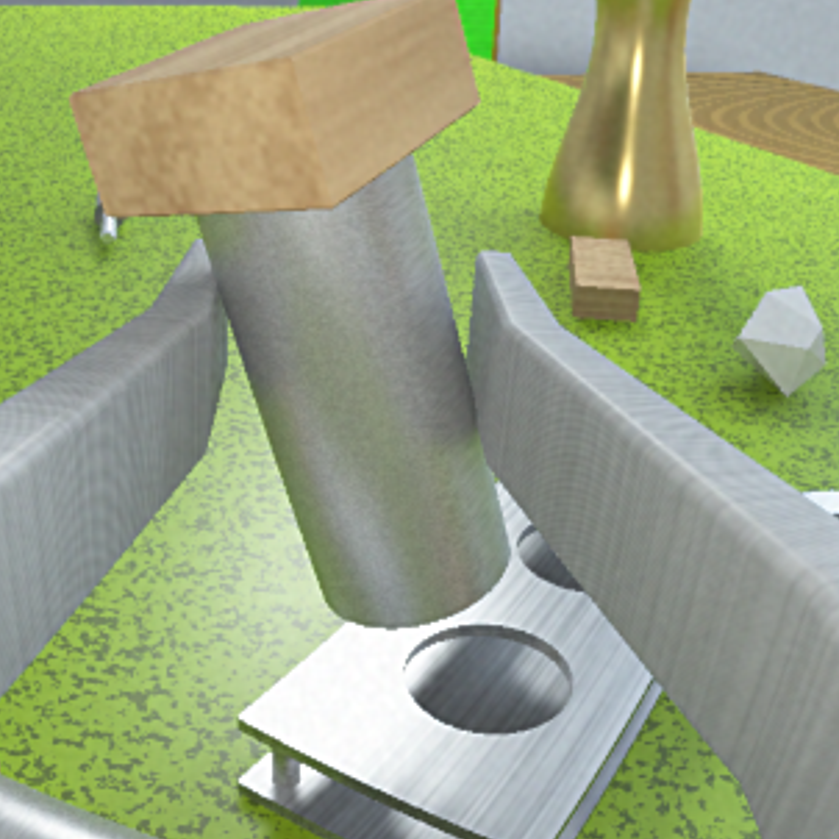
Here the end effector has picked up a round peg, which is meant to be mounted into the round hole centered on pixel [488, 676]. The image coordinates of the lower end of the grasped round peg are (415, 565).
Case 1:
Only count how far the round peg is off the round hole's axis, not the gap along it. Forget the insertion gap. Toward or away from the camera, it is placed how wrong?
Too much toward the camera
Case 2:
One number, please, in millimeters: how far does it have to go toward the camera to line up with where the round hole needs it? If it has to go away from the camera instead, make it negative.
-8.7 mm
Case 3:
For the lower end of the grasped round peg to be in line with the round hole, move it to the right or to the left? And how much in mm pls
13.6 mm right
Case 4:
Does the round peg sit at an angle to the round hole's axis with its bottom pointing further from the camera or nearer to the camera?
further
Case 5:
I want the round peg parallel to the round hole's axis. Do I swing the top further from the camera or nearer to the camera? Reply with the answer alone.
further
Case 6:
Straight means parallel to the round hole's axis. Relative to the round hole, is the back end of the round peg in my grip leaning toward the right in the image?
No
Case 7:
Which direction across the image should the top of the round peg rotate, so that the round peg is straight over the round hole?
Right
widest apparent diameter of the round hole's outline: 171 px
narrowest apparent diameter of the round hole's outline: 110 px
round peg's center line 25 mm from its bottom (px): (373, 424)
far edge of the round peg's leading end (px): (424, 510)
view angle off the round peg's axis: 53 deg
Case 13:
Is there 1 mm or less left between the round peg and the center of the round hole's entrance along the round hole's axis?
no
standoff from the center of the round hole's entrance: 28.1 mm
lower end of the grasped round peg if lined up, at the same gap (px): (511, 542)
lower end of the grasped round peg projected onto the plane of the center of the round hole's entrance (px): (399, 701)
